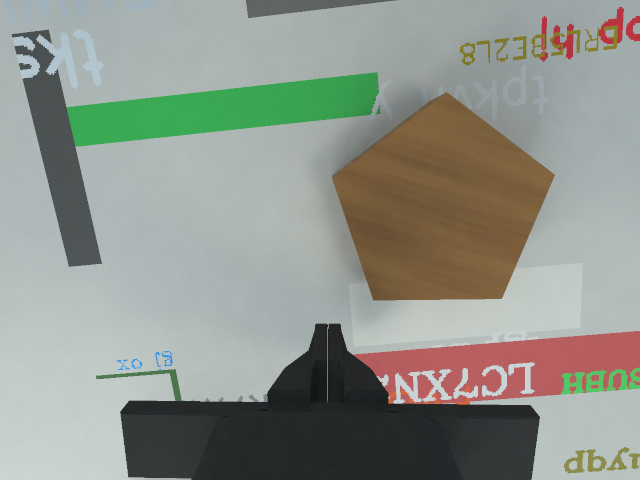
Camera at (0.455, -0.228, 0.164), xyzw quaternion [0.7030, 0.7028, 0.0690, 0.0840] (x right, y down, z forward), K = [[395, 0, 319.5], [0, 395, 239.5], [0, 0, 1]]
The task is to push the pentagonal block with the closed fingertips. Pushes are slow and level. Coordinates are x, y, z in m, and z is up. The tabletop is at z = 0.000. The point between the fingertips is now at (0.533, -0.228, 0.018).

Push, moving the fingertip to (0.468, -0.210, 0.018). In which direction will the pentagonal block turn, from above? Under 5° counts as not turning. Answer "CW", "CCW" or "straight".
CW

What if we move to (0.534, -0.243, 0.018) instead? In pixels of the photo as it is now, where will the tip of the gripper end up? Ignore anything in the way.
(290, 353)

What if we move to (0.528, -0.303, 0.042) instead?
(109, 370)

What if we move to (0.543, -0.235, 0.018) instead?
(312, 374)
